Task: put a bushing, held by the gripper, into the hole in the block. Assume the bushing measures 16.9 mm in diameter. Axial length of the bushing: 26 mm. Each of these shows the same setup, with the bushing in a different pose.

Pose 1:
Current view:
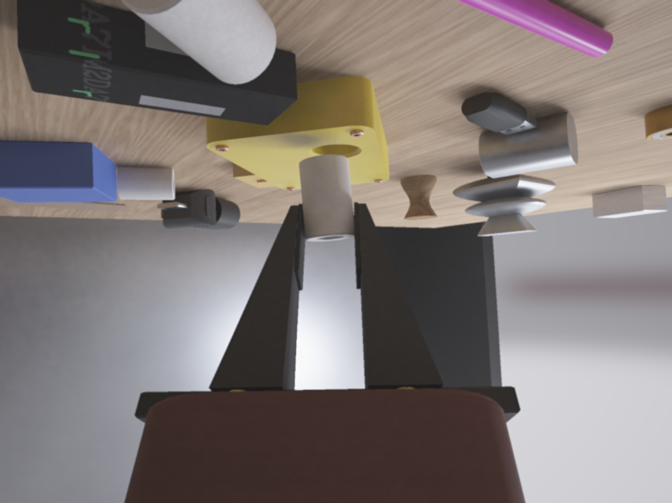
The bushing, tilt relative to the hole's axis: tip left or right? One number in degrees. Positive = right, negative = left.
-3

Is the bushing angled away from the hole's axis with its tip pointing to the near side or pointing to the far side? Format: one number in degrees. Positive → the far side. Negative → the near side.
2

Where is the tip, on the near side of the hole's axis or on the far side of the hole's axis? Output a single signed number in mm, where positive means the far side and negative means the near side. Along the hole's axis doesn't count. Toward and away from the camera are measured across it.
-10.3

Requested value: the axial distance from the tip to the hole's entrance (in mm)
6.3

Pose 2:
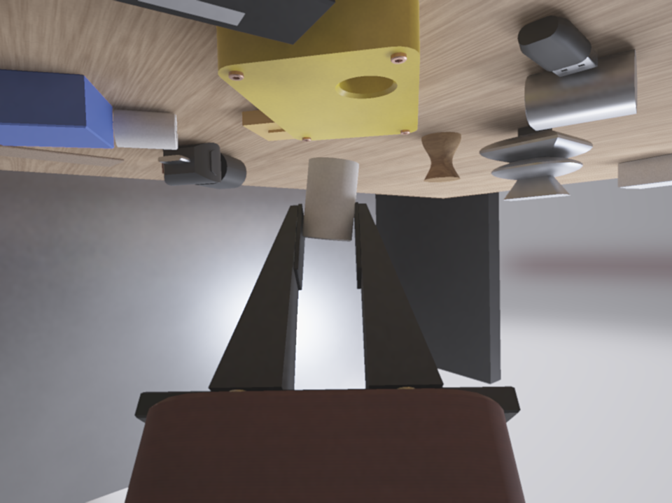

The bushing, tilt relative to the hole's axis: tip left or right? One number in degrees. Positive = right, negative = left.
7

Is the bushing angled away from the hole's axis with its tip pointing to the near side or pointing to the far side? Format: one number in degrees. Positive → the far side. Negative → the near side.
-1

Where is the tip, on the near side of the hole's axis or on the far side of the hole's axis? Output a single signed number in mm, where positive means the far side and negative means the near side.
6.8

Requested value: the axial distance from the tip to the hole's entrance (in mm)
21.7

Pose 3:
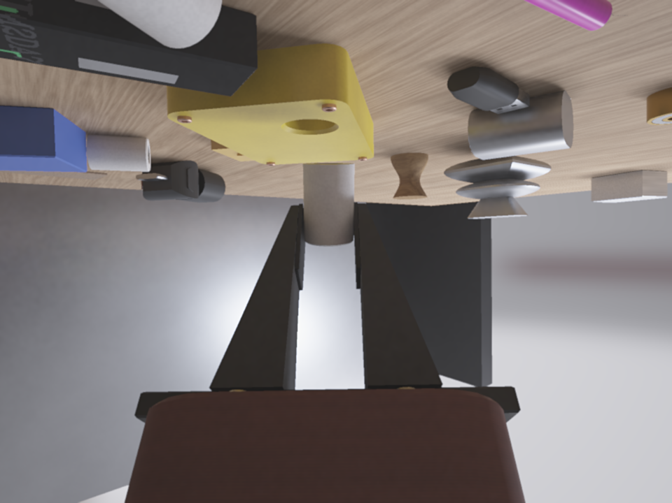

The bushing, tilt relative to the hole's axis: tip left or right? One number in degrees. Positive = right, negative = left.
1

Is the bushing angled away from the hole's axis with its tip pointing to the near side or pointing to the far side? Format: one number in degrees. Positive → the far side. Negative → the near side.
-13

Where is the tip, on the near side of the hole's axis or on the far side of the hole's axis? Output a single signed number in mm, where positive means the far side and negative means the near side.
-6.2

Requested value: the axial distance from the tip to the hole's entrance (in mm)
13.5

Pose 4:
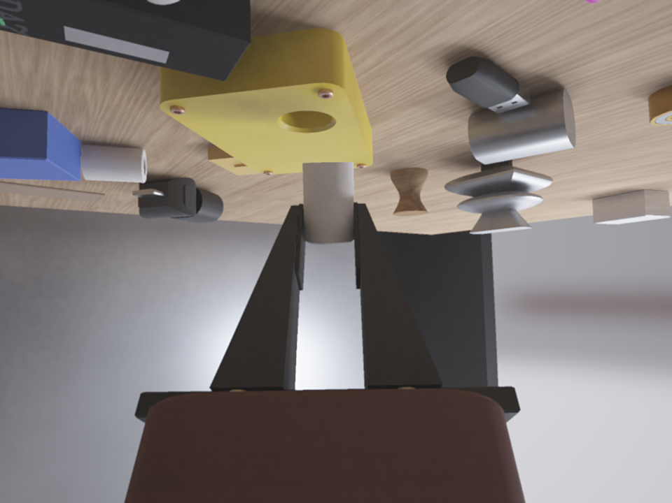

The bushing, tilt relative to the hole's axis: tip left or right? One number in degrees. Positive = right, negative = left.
0

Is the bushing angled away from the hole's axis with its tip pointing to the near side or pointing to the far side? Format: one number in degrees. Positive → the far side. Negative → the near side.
-14

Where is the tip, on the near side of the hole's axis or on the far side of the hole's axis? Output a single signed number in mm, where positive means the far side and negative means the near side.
-0.7

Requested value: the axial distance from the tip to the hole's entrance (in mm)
14.0

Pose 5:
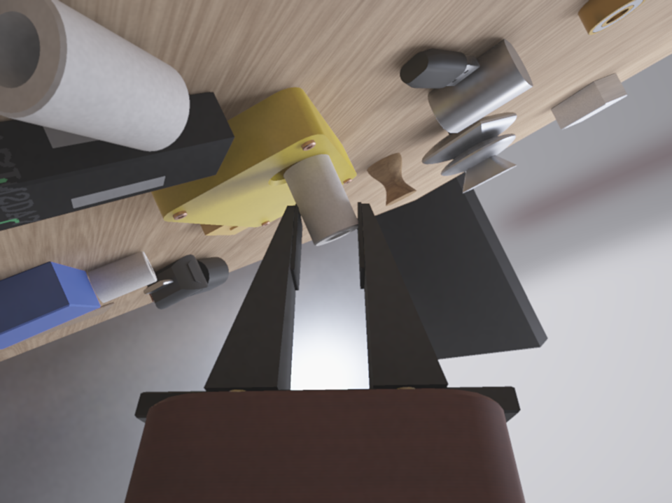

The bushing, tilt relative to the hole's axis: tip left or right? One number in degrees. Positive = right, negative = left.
2

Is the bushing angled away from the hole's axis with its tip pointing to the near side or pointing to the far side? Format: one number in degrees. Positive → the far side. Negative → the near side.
2

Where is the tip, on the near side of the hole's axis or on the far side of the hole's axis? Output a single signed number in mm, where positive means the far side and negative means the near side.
-1.2

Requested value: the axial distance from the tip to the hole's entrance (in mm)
0.5

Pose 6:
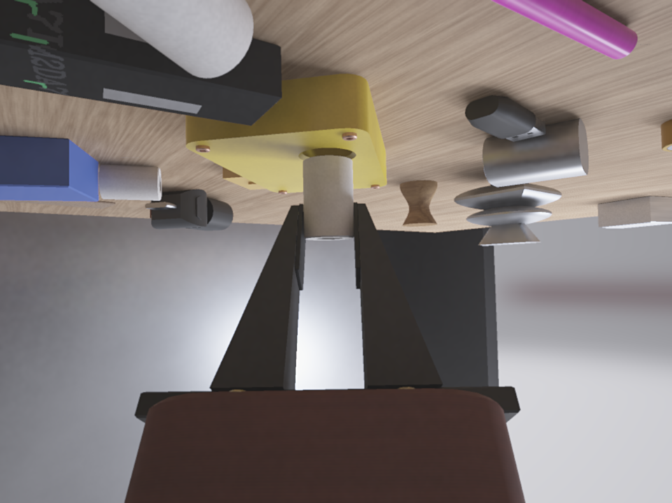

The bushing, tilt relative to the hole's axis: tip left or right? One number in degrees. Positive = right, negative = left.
0

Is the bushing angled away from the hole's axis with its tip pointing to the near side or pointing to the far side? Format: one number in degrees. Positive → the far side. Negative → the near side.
0

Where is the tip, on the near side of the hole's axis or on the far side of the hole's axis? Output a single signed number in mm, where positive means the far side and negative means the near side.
0.0

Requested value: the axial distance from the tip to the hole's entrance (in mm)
2.1

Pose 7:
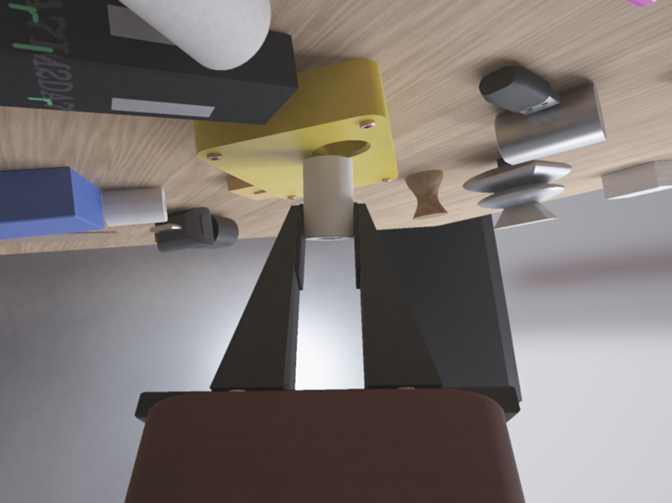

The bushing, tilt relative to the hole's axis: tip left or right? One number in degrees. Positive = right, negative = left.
7

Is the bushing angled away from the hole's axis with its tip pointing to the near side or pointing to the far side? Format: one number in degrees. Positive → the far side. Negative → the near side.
-1

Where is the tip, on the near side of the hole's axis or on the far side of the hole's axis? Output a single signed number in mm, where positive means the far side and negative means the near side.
5.1

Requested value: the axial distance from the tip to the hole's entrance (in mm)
1.7

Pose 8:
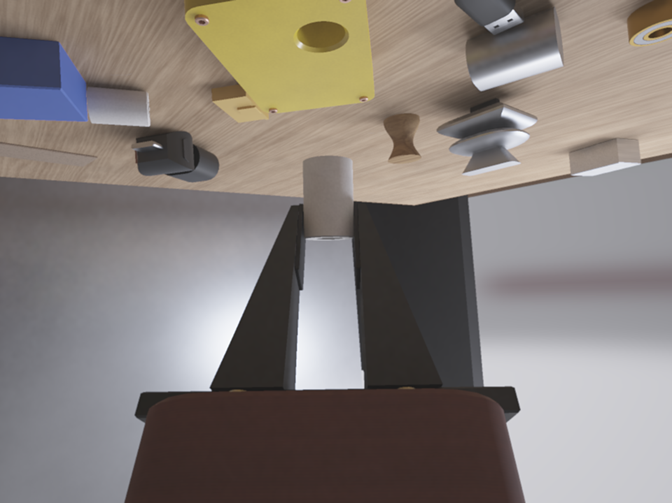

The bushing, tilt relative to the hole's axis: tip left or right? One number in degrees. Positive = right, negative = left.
3

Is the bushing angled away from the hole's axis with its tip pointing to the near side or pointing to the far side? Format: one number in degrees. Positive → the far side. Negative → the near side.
0

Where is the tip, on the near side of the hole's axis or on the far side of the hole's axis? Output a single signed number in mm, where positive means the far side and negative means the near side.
-3.5

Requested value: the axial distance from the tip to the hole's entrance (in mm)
45.2
